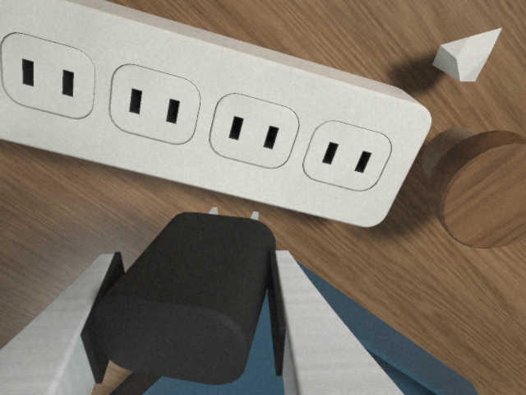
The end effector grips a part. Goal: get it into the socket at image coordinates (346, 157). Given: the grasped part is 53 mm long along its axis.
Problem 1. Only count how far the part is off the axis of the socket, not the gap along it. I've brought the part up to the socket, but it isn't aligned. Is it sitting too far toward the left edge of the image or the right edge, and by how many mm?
The left edge, 40 mm

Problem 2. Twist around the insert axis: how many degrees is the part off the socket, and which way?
14°, counterclockwise

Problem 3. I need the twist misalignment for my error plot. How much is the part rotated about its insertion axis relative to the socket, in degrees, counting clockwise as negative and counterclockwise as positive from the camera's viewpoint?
14°

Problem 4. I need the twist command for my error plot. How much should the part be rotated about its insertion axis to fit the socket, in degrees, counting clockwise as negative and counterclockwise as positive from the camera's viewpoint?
-14°

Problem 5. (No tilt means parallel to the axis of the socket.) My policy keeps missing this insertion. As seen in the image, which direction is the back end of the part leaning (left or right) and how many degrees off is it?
Left, 9 degrees

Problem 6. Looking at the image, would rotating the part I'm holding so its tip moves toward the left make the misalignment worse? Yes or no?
No

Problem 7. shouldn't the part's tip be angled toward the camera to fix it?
yes

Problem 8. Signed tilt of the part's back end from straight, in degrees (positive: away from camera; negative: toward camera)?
-7°

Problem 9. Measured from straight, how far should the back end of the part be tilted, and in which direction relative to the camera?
7°, away from the camera
